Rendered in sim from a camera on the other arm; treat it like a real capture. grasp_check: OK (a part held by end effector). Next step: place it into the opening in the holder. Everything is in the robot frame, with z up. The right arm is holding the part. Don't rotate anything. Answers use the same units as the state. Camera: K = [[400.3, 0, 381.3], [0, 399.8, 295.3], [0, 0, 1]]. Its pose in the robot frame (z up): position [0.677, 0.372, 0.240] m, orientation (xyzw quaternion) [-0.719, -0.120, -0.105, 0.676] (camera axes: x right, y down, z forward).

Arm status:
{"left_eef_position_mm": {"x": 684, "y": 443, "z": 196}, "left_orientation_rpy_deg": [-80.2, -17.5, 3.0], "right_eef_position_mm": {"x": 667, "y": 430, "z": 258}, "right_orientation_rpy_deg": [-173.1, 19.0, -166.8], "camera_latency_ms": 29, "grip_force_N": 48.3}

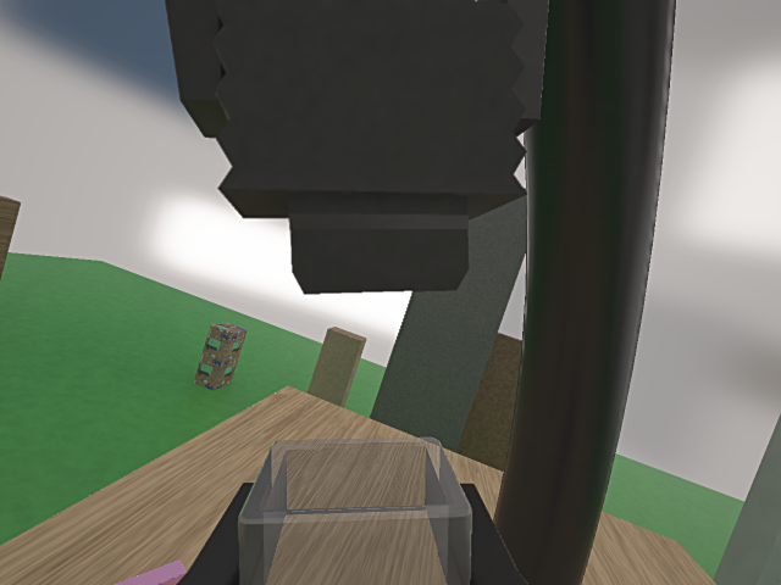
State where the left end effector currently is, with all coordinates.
{"x": 684, "y": 443, "z": 196}

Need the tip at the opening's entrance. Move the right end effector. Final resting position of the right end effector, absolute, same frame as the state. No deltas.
{"x": 673, "y": 435, "z": 230}
